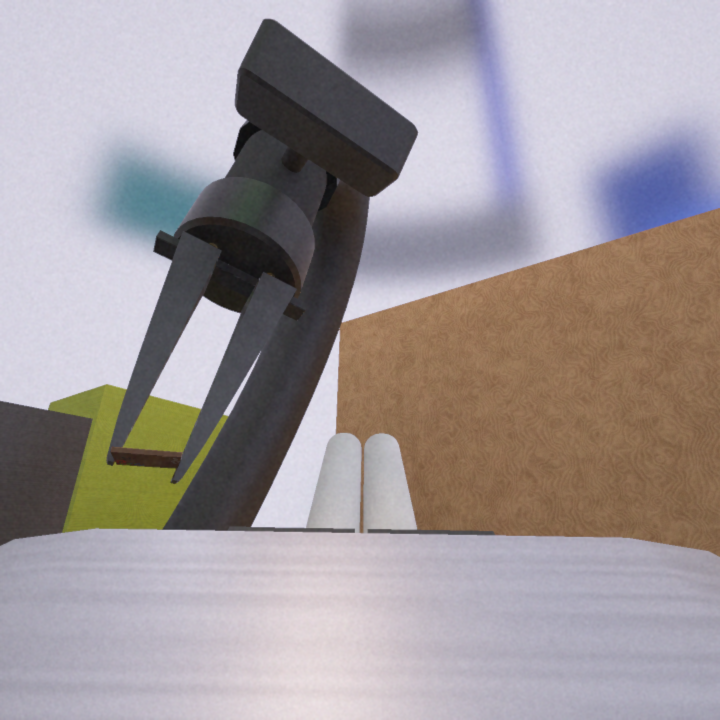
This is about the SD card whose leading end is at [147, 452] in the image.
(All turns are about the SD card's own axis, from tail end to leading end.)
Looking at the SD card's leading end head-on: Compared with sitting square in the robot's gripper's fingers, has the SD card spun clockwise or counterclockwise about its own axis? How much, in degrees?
counterclockwise, 12.9°
